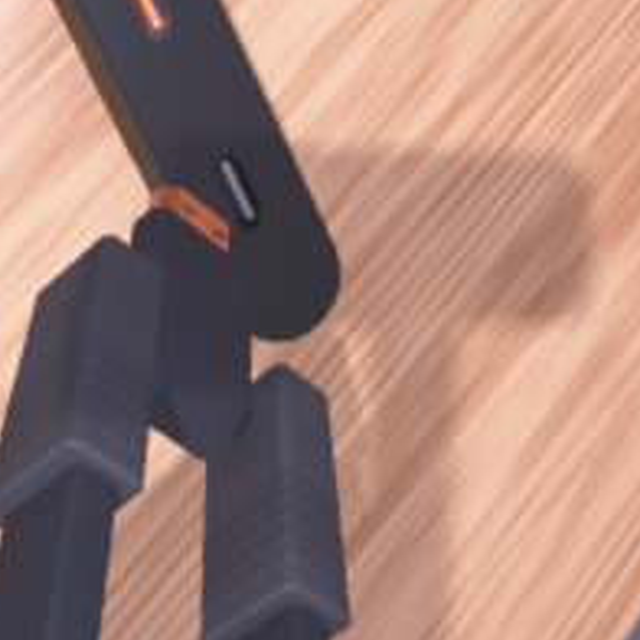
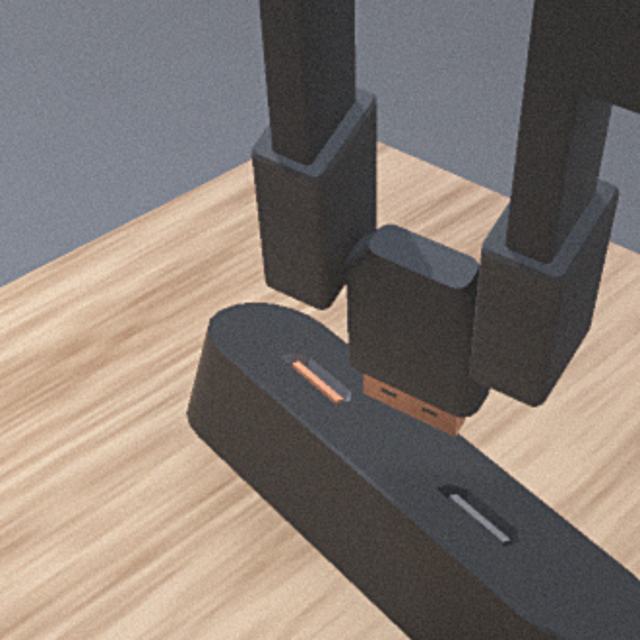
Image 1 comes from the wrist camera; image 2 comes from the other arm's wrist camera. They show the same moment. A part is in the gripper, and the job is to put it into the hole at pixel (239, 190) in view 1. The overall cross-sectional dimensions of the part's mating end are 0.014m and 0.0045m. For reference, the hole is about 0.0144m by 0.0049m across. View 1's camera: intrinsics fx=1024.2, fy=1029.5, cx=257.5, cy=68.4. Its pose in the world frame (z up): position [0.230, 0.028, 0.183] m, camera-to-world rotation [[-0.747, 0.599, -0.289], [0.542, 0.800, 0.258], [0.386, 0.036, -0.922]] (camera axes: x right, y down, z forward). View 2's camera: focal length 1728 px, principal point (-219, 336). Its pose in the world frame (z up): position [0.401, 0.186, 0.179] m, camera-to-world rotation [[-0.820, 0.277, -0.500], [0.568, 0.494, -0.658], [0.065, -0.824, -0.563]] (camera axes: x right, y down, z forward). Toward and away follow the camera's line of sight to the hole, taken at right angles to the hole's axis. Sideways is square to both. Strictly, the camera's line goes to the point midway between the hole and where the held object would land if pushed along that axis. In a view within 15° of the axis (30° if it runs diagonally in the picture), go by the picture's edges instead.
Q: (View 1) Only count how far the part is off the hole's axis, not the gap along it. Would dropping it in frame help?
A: No
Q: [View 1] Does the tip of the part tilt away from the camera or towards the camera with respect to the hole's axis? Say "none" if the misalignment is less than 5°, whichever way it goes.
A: away
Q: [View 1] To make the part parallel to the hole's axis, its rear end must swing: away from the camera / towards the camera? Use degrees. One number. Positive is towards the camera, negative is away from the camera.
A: -7.7
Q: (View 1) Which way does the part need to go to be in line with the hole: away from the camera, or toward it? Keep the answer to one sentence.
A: It needs to go away from the camera.
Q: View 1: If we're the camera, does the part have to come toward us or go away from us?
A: away from us
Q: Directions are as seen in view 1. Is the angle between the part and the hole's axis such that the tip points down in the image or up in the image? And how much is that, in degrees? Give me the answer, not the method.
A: 32.0° up
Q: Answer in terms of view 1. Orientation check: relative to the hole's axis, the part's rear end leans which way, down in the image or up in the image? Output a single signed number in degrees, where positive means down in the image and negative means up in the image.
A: 32.0
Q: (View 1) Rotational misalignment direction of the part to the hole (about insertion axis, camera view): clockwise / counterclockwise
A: counterclockwise
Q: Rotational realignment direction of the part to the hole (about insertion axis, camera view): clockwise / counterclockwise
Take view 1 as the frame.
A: clockwise
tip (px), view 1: (194, 213)
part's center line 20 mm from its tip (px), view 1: (188, 302)
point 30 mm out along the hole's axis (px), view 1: (314, 220)
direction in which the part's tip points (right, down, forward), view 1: [-0.02, -0.46, 0.89]
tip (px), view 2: (416, 403)
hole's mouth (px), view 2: (480, 513)
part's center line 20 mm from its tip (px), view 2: (419, 337)
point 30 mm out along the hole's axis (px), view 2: (543, 348)
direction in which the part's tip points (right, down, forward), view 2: [0.29, 0.47, 0.83]
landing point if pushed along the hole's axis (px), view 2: (381, 505)
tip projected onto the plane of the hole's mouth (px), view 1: (156, 194)
